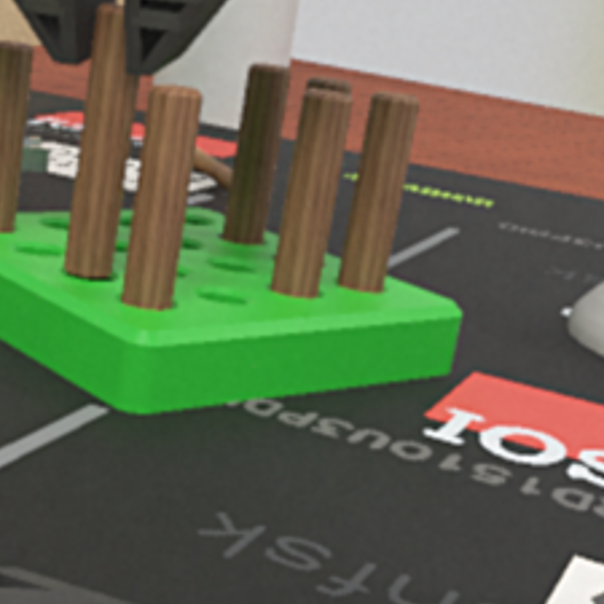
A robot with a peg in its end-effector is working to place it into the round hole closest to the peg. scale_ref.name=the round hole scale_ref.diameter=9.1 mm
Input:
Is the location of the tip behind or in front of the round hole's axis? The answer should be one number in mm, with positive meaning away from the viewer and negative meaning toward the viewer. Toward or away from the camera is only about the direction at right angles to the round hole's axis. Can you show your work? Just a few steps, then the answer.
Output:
Tip at [86, 273], round hole at [89, 273]
Gap along the axis ≈ 0.2 mm
Pushed straight in, it lands at [86, 275]
Its miss has a component of 2.0 px toward the viewer
Scale that way ≈ 1.4 px/mm
Offset = 2.0 / 1.4 = 1.4 mm
So: -1.4
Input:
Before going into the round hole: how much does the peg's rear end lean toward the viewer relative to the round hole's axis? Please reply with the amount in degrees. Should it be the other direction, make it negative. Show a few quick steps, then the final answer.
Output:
If it were straight, the peg would be seen about 75° from end-on
It's seen about 74° from end-on
Its rear end leans 75 - 74 = 1° toward the viewer, so its tip points away from the viewer
So: 1
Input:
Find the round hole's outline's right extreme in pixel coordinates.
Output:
[114, 276]
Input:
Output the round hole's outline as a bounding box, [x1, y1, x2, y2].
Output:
[64, 266, 114, 280]
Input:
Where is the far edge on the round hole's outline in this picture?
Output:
[90, 267]
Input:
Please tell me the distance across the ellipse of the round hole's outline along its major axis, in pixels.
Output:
50
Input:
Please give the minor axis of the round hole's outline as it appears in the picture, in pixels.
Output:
13
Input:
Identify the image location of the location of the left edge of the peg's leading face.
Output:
[67, 271]
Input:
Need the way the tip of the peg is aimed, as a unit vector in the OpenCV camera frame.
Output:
[-0.12, 0.94, 0.33]
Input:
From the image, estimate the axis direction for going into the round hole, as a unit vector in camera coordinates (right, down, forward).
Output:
[-0.11, 0.95, 0.30]
